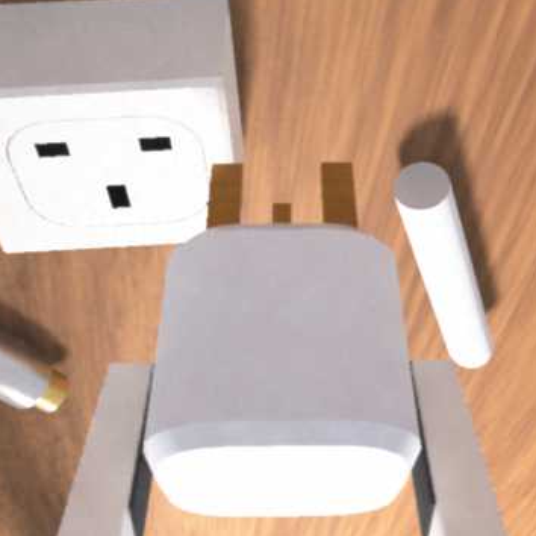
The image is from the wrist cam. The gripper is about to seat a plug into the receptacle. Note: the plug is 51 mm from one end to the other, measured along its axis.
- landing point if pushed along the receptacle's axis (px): (280, 162)

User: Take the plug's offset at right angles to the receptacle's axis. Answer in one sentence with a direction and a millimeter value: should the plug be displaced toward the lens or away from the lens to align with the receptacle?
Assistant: It should be displaced 8 mm away from the lens.

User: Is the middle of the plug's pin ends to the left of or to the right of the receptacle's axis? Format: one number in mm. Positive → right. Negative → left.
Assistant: 37

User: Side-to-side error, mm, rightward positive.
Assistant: 37 mm
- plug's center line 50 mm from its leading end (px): (282, 474)

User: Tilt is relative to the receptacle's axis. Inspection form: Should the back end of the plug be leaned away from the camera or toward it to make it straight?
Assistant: The back end should be leaned 5.2° toward the camera.

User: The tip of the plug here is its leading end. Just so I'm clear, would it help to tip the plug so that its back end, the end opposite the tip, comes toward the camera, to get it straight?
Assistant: Yes

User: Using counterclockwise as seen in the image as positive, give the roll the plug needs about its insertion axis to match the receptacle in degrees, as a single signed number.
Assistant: 2.0

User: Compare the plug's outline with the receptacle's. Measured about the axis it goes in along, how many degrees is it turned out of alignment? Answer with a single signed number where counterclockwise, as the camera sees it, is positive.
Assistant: -2.0 degrees
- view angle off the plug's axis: 57.7 degrees
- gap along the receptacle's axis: 8 mm
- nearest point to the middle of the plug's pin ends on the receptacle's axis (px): (105, 206)
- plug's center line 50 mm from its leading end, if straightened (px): (293, 465)
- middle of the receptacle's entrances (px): (112, 175)

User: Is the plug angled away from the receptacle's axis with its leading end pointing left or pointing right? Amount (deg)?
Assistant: right, 1.3 degrees
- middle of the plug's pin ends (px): (281, 192)
